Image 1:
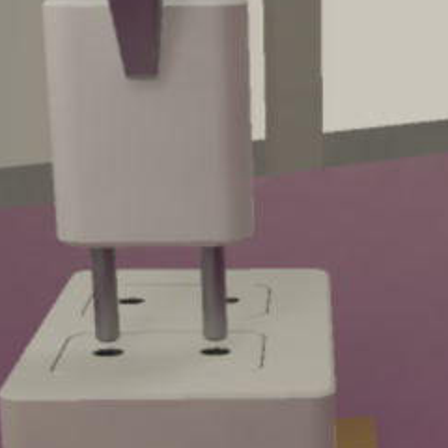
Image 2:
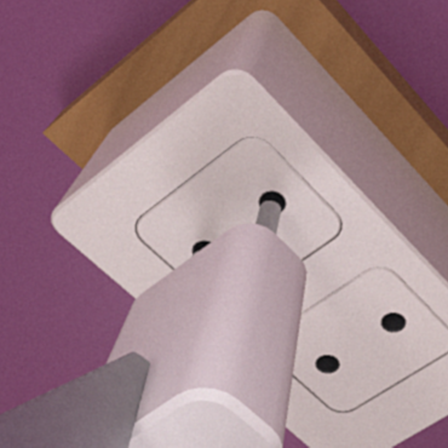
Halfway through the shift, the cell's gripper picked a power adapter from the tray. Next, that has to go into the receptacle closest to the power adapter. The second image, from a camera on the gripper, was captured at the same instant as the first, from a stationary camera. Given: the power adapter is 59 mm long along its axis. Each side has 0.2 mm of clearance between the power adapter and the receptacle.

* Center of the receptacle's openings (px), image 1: (161, 352)
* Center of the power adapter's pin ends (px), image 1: (161, 339)
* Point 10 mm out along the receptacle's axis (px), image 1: (159, 297)
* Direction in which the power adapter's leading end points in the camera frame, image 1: [0.01, 0.94, 0.33]
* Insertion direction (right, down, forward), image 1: [0.00, 0.94, 0.33]
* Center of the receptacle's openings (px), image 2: (238, 227)
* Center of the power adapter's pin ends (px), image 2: (235, 234)
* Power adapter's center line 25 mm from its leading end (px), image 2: (211, 314)
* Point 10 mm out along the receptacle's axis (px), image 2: (229, 256)
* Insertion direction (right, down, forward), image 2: [0.01, -0.43, 0.90]
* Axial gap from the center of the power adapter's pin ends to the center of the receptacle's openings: 2.3 mm
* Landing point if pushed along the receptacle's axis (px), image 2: (237, 227)
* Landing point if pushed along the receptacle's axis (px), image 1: (162, 352)
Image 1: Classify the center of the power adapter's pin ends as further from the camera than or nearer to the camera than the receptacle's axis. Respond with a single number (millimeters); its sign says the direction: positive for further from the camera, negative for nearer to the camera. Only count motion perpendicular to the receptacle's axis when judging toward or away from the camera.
-0.1
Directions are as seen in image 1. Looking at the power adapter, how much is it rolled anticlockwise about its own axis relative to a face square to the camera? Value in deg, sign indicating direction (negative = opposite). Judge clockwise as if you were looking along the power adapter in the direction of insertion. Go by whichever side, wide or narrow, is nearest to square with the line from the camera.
-5.5
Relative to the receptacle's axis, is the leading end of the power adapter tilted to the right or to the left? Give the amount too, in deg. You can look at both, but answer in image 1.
Right, 0.2°
